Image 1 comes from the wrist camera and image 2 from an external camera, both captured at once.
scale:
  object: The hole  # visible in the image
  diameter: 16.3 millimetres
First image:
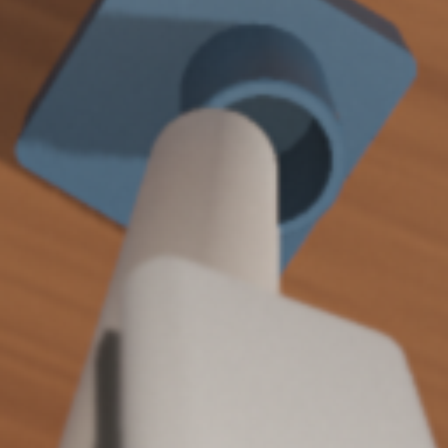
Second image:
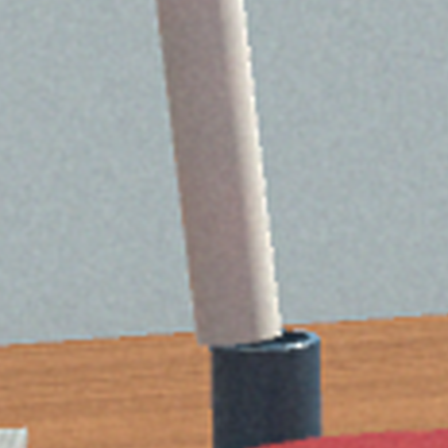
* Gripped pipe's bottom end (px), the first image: x=212, y=171
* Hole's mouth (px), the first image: x=263, y=161
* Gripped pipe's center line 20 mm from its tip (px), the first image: x=206, y=211
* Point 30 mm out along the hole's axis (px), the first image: x=276, y=247
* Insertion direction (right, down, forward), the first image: [0.06, -0.25, 0.97]
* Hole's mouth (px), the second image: x=264, y=338
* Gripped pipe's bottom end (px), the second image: x=238, y=338
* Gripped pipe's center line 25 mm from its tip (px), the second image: x=222, y=198
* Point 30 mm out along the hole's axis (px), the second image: x=259, y=170
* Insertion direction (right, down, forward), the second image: [0.06, 0.96, 0.28]
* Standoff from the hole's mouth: 0.9 mm
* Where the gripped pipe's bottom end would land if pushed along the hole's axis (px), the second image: x=239, y=343
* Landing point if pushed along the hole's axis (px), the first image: x=212, y=168

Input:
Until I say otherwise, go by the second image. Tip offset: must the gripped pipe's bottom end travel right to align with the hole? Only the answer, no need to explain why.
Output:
Yes

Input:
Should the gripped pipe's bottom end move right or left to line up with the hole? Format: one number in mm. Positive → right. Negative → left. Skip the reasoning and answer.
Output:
4.6

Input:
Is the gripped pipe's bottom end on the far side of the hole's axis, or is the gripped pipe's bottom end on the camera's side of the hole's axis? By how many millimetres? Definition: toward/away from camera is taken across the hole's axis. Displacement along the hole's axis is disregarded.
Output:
4.1 mm to the camera's side

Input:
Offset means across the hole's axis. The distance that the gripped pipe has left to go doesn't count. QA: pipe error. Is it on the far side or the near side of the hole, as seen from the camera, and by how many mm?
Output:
Near side, 4.1 mm

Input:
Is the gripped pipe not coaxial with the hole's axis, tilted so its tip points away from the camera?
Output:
No

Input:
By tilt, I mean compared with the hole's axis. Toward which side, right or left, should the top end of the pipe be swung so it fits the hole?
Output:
right

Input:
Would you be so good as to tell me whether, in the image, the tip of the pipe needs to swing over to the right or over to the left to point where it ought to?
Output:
It needs to swing 5° over to the left.
